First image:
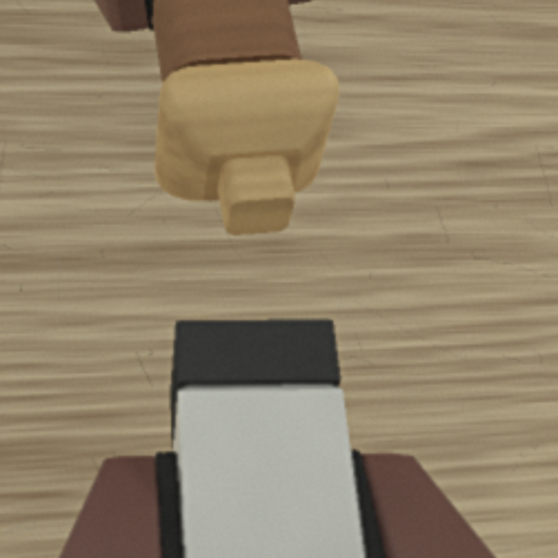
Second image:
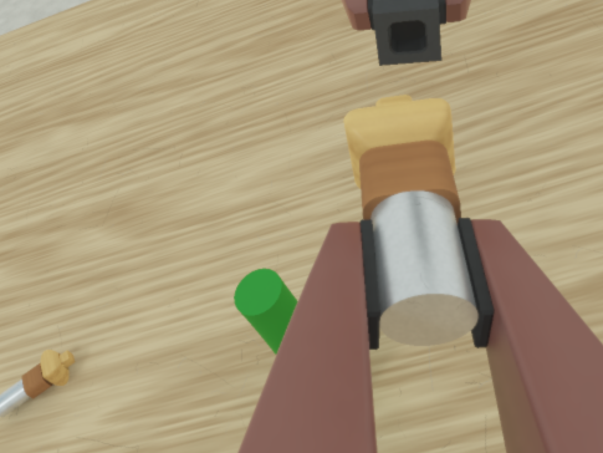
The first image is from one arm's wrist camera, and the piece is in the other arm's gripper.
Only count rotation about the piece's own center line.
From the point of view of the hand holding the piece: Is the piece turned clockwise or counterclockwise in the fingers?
counterclockwise
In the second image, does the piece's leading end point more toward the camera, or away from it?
away
